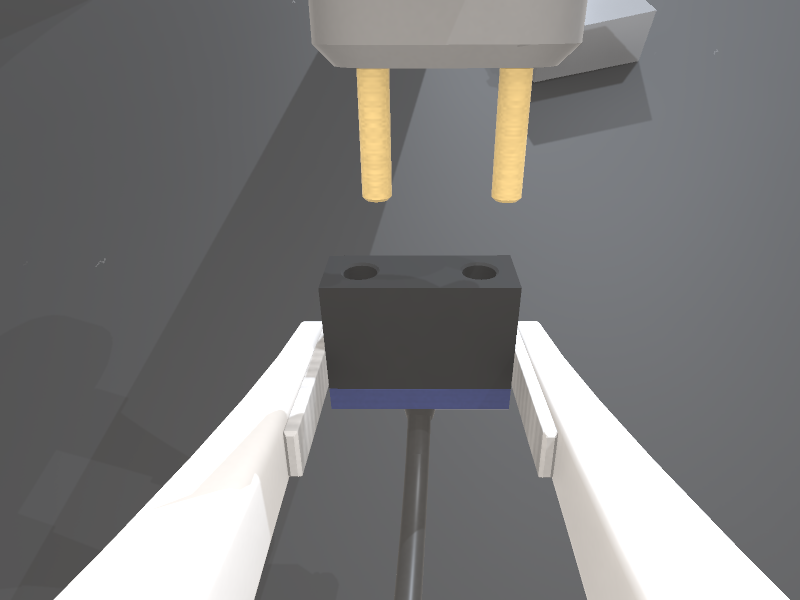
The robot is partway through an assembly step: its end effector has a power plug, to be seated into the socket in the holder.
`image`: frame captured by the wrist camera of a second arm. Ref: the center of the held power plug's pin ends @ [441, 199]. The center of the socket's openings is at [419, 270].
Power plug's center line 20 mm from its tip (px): [444, 49]
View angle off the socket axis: 63.4°
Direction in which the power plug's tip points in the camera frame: [0.01, 0.89, 0.46]
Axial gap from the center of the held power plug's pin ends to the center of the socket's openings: 11.9 mm
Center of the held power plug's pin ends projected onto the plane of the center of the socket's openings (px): [439, 271]
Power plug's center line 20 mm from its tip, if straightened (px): [444, 50]
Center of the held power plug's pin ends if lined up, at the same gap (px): [419, 198]
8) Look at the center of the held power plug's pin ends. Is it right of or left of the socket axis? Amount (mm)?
Right, 3.2 mm
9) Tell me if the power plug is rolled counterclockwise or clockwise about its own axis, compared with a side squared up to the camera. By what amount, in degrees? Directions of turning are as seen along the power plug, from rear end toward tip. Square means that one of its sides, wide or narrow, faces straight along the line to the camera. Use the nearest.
Counterclockwise, 1.2°
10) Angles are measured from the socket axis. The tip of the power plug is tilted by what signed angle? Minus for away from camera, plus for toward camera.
+2.7°
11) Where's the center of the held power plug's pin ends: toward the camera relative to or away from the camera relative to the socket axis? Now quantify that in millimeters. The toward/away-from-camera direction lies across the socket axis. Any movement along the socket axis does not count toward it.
Toward, 0.3 mm
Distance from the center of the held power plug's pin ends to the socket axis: 3.2 mm
